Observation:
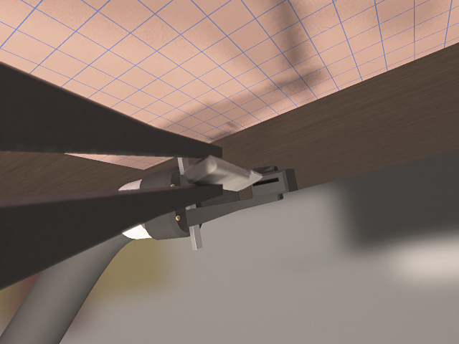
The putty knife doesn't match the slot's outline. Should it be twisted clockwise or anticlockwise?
clockwise

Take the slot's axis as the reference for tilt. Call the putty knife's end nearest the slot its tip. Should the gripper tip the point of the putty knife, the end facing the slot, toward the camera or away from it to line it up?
Toward the camera

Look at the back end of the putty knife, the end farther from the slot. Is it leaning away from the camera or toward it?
Toward it

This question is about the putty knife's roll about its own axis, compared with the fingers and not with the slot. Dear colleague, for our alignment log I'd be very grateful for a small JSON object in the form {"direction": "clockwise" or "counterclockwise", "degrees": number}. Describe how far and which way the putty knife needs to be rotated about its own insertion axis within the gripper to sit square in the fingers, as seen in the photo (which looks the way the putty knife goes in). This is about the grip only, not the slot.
{"direction": "clockwise", "degrees": 29}

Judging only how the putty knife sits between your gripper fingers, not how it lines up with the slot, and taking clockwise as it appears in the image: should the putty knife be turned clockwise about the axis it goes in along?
Yes

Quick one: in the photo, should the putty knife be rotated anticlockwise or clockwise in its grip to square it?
It should be rotated clockwise in its grip.

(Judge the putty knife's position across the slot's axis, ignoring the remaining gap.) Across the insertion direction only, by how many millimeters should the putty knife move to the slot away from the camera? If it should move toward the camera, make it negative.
-4 mm

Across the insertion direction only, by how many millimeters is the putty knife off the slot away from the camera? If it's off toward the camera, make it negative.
+4 mm

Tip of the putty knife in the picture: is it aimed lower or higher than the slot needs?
lower

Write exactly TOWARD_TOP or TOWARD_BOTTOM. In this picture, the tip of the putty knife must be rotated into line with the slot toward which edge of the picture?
TOWARD_TOP

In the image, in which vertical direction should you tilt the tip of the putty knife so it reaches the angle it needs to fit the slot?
Up
